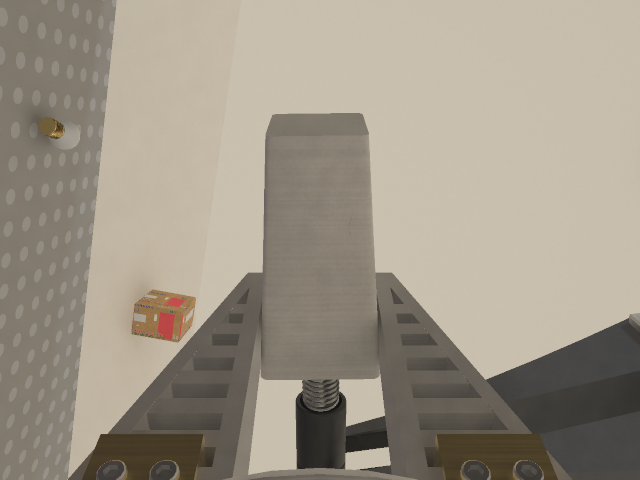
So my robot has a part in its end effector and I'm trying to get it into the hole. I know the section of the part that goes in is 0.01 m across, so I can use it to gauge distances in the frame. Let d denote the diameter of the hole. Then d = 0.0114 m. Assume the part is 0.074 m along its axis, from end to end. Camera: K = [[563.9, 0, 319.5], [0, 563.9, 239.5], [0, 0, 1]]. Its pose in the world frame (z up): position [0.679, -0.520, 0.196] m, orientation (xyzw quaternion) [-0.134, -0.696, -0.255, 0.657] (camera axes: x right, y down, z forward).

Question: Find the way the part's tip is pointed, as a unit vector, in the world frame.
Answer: [0.12, 0.98, 0.17]

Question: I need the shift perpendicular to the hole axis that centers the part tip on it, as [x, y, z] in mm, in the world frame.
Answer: [-1.5, 0.4, -0.1]

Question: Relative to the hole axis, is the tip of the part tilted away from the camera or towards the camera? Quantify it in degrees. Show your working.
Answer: Tip at [321, 399]
50 mm back along its center line: [318, 227]
If it were straight, that would be at [321, 220]
The difference has a component of 6.1 px towards the camera
At about 1.3 px/mm, that's 6.1 / 1.3 = 4.7 mm
Its rear end leans asin(4.7 / 50) = 5° that way, so its tip points away from the camera
=> 5° away

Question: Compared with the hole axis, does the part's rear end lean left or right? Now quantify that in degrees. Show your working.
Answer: Tip at [321, 399]
50 mm back along its center line: [318, 227]
If it were straight, that would be at [321, 220]
The difference has a component of 2.4 px left
At about 4.28 px/mm, that's 2.4 / 4.28 = 0.6 mm
Its rear end leans asin(0.6 / 50) = 1° that way, so its tip points right
=> 1° left

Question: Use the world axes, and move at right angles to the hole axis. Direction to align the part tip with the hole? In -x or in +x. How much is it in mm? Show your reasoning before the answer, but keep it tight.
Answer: Move right ≈ 0.0 mm, along [-0.10, -0.15, 0.98]
Move away from the camera ≈ 1.5 mm, along [-0.97, 0.23, -0.06]
x: 0.0 × -0.1 + 1.5 × -0.97 = -1.5 mm
=> 1.5 mm -x

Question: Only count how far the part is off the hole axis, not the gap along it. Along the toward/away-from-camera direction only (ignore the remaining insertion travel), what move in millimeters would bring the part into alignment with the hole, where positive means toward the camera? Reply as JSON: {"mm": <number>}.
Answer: {"mm": -1.5}

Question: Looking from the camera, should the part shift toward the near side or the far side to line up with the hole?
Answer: Far side

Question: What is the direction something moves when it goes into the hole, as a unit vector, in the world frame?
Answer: [0.21, 0.96, 0.17]

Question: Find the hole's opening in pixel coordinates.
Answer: [320, 399]

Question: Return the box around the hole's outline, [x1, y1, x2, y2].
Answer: [300, 387, 341, 412]

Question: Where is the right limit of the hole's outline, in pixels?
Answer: [341, 399]

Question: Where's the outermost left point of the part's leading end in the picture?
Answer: [303, 399]

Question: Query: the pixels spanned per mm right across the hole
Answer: 3.7

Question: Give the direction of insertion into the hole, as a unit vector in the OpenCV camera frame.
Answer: [0.00, 0.94, 0.33]

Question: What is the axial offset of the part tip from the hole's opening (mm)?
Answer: 1.1

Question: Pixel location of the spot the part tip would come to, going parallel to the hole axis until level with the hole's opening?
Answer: [321, 403]

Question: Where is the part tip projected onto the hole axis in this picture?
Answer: [320, 396]

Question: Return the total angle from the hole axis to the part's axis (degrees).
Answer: 5
